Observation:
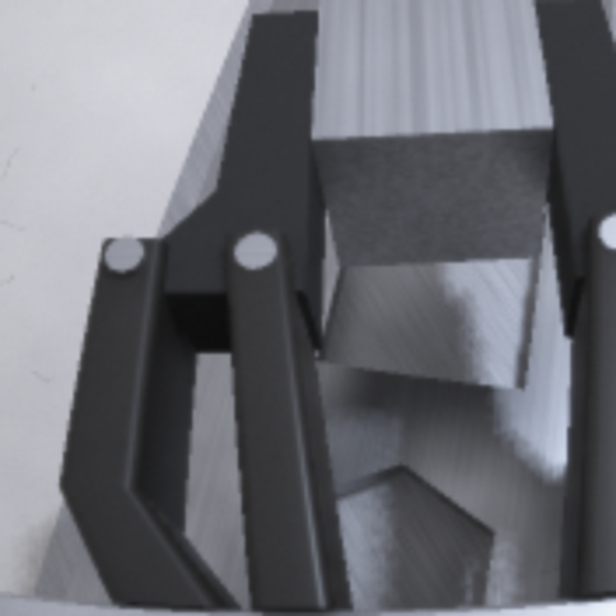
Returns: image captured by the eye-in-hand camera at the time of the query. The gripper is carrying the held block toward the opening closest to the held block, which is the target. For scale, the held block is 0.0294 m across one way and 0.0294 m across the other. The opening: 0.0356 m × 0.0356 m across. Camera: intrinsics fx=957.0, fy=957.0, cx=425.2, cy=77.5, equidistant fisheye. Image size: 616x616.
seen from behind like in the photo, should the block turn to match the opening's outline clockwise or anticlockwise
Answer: clockwise
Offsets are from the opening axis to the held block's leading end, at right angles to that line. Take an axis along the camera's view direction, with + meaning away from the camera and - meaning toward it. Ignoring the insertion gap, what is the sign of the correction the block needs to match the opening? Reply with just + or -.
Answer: -
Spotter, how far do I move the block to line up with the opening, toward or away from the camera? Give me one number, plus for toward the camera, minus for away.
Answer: +3.1 mm
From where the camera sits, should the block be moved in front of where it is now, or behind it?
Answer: in front
